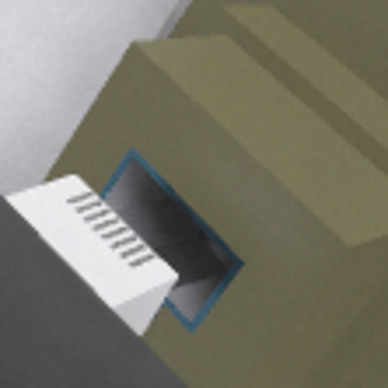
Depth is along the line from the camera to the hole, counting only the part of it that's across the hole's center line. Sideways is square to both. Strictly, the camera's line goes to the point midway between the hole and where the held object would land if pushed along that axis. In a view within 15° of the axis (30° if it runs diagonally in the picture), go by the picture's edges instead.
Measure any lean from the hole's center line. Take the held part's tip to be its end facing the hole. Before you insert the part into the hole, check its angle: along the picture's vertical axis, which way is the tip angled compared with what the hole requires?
Up
